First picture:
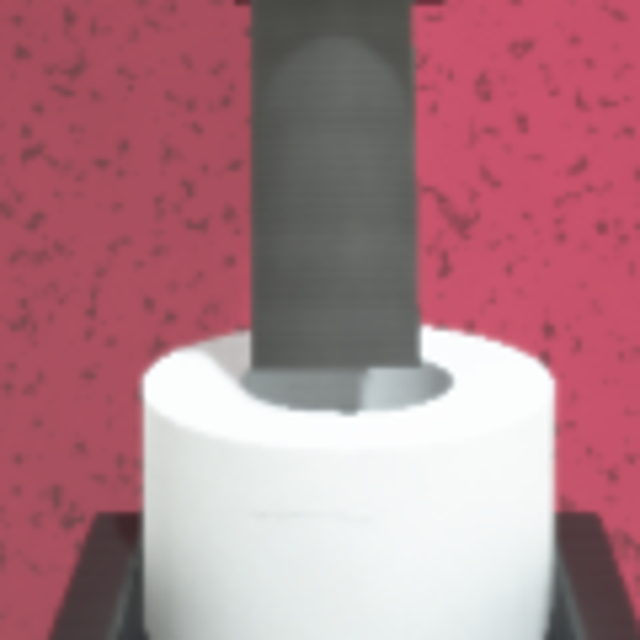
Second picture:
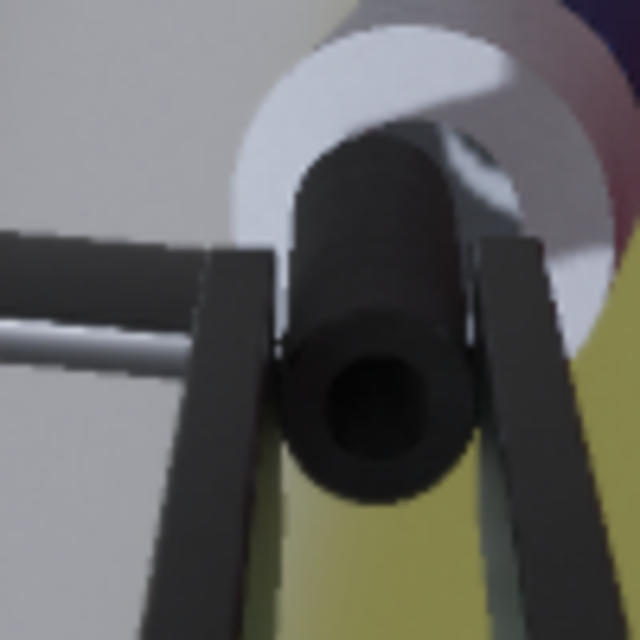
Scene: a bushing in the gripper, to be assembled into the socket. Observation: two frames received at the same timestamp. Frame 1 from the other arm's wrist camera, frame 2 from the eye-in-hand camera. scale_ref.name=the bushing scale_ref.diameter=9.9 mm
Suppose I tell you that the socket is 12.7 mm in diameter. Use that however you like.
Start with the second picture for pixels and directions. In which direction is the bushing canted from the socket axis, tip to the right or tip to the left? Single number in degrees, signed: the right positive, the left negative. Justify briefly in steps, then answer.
Tip at x=373, y=215
20 mm back along its center line: x=376, y=346
If it were straight, that would be at x=274, y=347
The difference has a component of 99.1 px to the right
At about 18.51 px/mm, that's 99.1 / 18.51 = 5.4 mm
Its tail end leans asin(5.4 / 20) = 16° that way, so its tip points to the left
Answer: -16
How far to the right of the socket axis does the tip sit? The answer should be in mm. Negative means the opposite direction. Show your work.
Tip at x=373, y=215, socket at x=419, y=222
Gap along the axis ≈ 1.5 mm
Pushed straight in, it lands at x=380, y=206
Its miss has a component of 39.6 px to the left
Scale that way ≈ 15.89 px/mm
Offset = 39.6 / 15.89 = 2.5 mm
Answer: -2.5
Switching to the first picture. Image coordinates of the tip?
x=335, y=367
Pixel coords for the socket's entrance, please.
x=348, y=380
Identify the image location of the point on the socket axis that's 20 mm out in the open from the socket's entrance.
x=349, y=42
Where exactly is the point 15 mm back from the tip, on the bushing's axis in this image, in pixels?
x=332, y=106
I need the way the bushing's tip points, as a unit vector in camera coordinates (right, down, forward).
[0.01, 0.97, -0.24]
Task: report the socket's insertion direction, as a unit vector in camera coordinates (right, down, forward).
[0.00, 1.00, 0.03]
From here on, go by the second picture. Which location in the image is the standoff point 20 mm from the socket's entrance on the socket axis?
x=327, y=355
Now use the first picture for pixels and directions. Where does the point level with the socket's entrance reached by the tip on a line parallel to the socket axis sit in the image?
x=335, y=393
